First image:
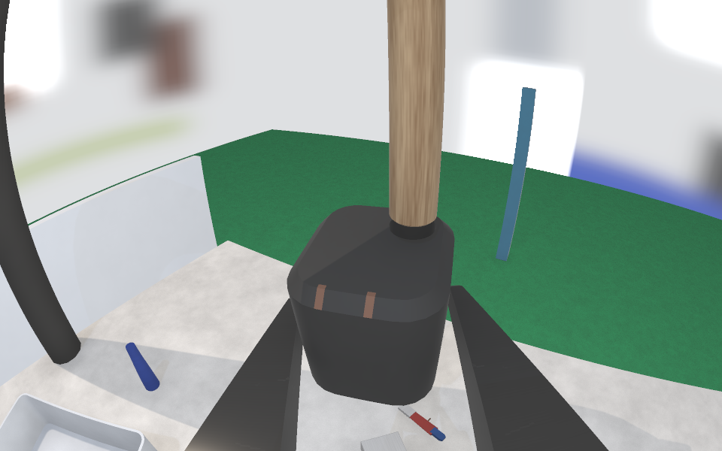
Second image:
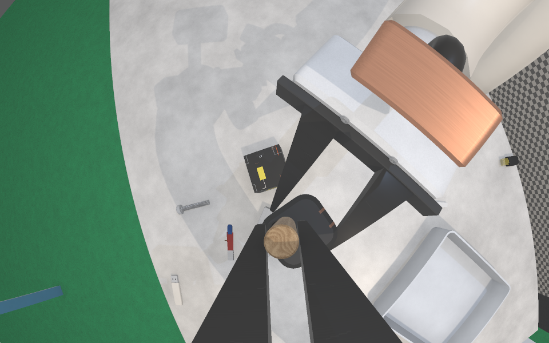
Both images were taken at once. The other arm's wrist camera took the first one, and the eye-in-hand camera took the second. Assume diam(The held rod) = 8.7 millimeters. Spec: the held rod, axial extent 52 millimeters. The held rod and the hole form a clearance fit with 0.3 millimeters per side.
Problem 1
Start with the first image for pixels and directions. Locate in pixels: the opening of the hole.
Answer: [412, 225]

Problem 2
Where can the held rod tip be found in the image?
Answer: [412, 215]

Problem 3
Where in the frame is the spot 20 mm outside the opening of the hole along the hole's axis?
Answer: [413, 128]

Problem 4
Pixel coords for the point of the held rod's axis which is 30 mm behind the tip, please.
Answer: [416, 45]

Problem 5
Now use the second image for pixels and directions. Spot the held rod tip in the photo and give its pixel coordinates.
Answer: [285, 226]

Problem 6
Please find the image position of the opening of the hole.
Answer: [279, 230]

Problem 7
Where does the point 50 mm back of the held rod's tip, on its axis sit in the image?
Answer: [281, 240]

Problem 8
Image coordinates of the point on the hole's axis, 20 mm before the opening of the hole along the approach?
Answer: [279, 235]

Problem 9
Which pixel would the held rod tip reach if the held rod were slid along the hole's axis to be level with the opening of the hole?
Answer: [285, 225]

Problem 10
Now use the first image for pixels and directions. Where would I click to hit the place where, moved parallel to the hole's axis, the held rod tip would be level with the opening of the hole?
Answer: [412, 236]

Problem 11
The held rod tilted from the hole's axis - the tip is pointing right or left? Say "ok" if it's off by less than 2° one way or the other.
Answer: ok

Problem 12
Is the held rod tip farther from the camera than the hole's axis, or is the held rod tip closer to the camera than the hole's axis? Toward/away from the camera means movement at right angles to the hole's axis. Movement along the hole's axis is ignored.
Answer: Closer

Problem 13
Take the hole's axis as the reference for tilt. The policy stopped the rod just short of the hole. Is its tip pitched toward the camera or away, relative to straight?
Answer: Its tip is pitched toward the camera.

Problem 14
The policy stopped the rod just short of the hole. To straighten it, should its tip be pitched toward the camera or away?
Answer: Its tip should be pitched away from the camera.

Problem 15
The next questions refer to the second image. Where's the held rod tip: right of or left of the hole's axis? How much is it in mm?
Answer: Right, 3 mm

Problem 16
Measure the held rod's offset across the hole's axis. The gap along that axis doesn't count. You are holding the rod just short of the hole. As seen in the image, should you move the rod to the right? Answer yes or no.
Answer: No

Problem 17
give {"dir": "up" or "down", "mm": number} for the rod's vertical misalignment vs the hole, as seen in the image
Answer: {"dir": "up", "mm": 2}

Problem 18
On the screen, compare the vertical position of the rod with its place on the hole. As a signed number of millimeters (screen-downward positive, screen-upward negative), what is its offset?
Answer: -2 mm

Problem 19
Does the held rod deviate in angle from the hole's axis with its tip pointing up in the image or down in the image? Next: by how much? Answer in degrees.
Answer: 0°
